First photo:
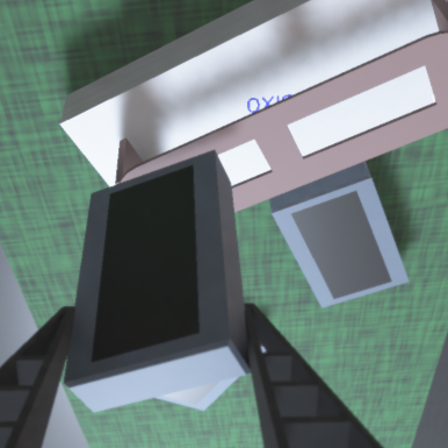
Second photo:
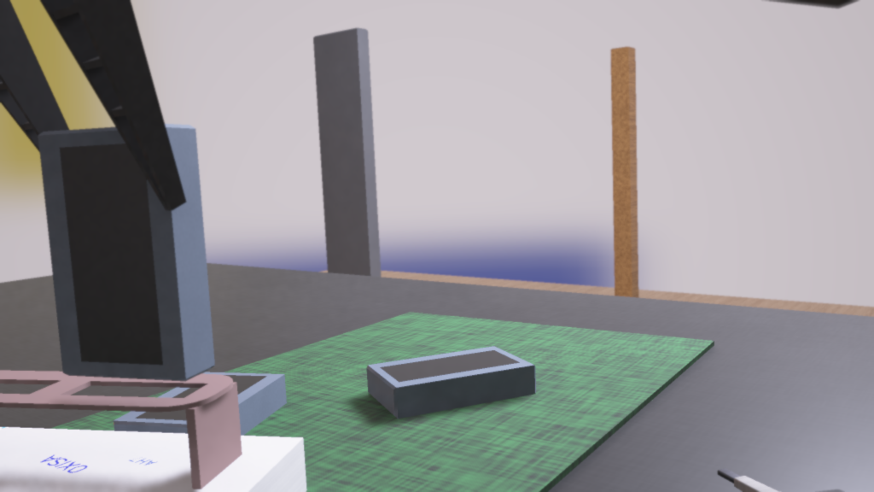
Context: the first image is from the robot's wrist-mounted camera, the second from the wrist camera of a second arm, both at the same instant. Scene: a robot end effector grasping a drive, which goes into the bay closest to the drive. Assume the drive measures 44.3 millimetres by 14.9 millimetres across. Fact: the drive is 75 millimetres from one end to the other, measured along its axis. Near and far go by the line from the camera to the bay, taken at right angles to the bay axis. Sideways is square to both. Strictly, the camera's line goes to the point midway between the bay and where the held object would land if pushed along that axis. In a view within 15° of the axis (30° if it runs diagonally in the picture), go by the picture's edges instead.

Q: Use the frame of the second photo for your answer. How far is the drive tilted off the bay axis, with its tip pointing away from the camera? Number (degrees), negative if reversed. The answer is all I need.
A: 0.0
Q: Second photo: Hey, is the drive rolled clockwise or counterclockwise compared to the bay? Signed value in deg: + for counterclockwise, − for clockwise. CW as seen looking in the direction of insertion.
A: -4.8
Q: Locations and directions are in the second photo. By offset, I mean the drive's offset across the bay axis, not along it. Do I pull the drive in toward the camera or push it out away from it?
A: Push it out away from the camera, 16 mm.
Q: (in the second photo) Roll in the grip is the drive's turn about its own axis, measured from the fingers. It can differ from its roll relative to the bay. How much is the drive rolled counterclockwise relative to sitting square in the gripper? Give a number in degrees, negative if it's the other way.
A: 22.8
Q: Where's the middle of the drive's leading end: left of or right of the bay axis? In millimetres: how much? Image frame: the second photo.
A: 2 mm right
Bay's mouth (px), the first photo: x=204, y=181
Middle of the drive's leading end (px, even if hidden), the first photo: x=160, y=186
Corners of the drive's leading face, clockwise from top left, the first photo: x=95, y=192, x=212, y=150, x=226, y=179, x=113, y=217
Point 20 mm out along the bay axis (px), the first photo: x=206, y=219
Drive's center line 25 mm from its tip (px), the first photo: x=159, y=238
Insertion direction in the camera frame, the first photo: [-0.01, -0.69, 0.72]
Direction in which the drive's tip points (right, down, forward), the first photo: [-0.01, -0.69, 0.72]
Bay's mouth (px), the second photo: x=134, y=389
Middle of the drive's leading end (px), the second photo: x=139, y=372
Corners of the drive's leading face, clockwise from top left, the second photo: x=68, y=375, x=98, y=364, x=210, y=369, x=185, y=381
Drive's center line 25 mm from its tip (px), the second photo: x=132, y=293
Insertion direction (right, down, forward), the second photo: [0.04, 0.99, 0.12]
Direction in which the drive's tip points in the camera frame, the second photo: [0.04, 0.99, 0.12]
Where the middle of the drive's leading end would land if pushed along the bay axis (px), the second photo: x=142, y=401
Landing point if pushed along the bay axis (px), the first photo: x=161, y=168
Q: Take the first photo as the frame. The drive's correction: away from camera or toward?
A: Away from the camera.
